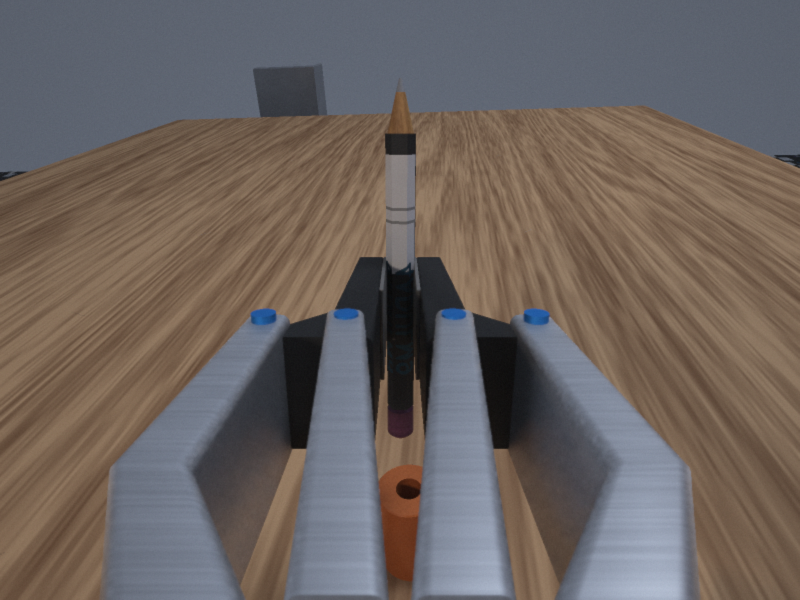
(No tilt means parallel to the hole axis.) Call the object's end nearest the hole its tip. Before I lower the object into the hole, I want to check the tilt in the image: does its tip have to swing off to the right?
Yes
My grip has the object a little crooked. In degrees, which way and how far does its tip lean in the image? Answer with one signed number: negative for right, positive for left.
3°
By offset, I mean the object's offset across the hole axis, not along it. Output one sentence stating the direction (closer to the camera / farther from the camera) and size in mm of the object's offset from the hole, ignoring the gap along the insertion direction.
The object is 2.1 mm farther from the camera.
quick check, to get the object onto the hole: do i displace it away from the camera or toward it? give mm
toward the camera, 2.1 mm
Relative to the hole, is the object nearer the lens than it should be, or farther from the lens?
Farther
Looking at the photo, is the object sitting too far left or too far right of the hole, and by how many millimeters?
Too far left, 1.8 mm
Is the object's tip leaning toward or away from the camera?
It's leaning toward the camera.
